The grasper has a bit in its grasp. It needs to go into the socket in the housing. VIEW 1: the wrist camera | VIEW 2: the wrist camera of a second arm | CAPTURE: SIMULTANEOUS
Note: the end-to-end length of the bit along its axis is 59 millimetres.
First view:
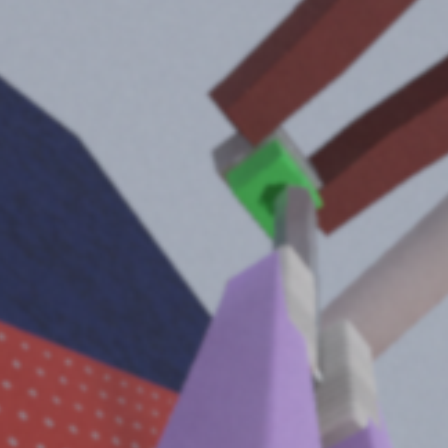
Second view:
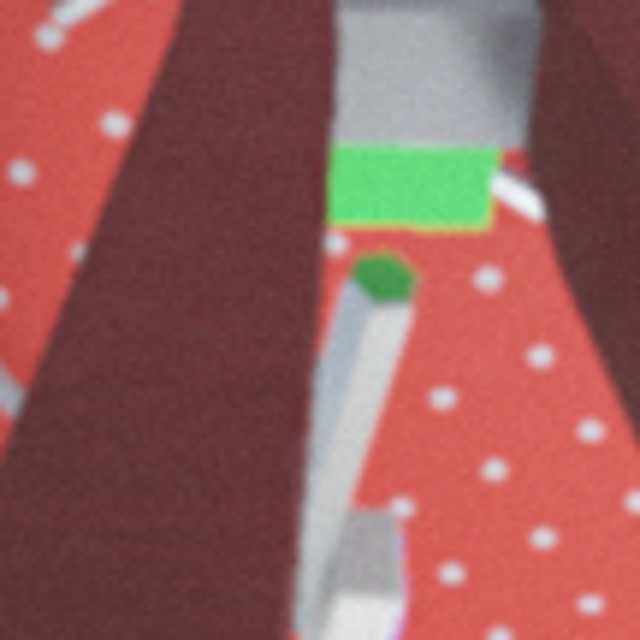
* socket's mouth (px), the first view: (277, 199)
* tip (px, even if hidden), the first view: (295, 200)
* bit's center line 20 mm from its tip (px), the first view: (295, 246)
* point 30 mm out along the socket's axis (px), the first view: (303, 270)
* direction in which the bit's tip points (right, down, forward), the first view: [0.00, -0.43, 0.91]
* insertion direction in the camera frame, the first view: [-0.16, -0.44, 0.88]
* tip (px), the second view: (384, 277)
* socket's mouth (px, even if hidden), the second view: (402, 181)
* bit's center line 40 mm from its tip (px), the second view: (309, 519)
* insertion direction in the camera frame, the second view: [0.01, -0.79, -0.61]
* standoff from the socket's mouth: 8.1 mm
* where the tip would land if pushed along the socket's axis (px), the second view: (391, 208)
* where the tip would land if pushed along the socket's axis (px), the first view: (288, 184)

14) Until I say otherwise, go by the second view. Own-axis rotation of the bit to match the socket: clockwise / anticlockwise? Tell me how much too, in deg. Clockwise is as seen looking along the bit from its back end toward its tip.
anticlockwise, 12°

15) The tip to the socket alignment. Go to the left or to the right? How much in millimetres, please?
right, 0.7 mm

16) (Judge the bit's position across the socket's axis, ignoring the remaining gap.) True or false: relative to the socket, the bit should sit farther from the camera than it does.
True

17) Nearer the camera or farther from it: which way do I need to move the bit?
Farther from it.

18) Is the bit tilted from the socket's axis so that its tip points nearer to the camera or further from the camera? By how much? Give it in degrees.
nearer, 6°
